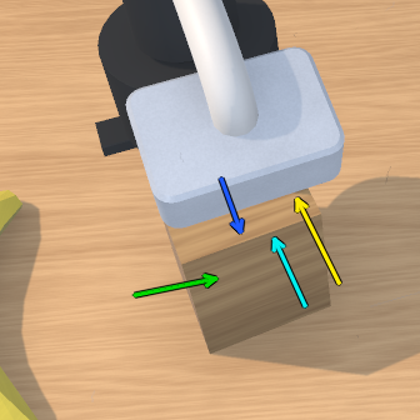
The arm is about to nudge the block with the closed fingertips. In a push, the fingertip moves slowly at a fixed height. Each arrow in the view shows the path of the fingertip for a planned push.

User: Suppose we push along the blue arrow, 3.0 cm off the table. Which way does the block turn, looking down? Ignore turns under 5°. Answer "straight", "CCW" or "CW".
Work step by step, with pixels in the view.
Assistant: The push goes from [221, 179] to [240, 231].
In the view, it goes mostly down.
The center of mass is at [243, 242]. Projected to the push's height, it's at [245, 248].
The push's line passes through the center of mass.
Pushing down, through the center of mass, slides it with almost no turn.
Answer: straight
